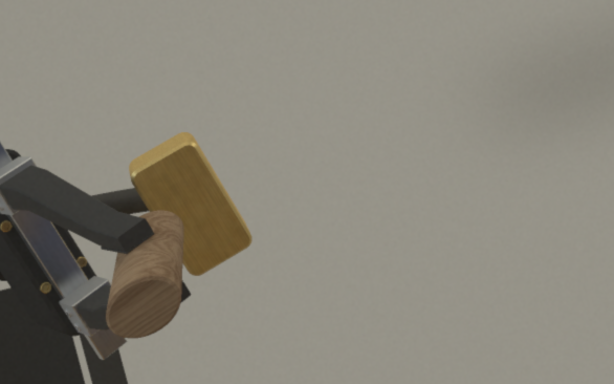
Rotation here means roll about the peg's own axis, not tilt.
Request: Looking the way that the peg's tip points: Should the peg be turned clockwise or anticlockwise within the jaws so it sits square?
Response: anticlockwise
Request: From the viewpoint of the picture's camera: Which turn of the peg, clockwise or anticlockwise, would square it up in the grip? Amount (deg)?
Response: clockwise, 7°
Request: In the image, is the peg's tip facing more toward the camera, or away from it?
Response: toward
